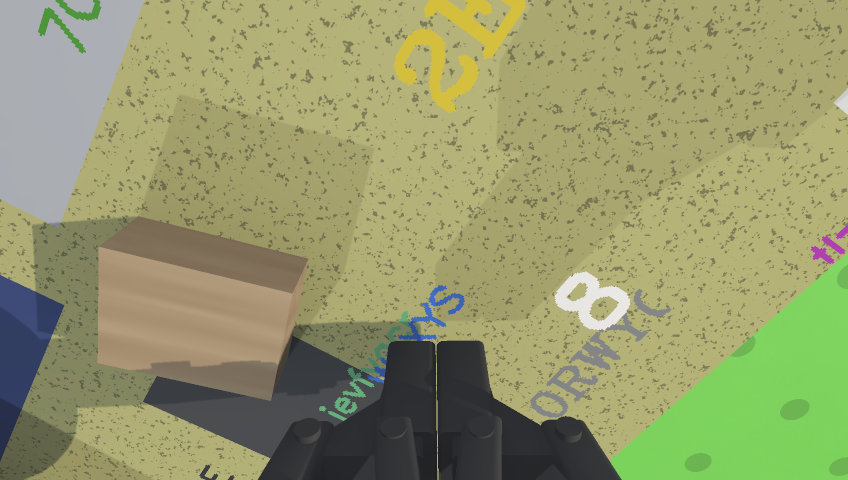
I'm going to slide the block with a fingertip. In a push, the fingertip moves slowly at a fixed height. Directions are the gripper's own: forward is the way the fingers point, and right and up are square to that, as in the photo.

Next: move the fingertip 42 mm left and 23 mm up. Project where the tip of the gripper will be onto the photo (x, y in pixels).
(237, 281)

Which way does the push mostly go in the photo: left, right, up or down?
left

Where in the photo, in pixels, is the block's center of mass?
(205, 309)

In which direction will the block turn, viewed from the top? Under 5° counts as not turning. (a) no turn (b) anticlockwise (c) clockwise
b

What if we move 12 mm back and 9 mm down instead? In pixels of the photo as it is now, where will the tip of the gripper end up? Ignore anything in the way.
(437, 435)
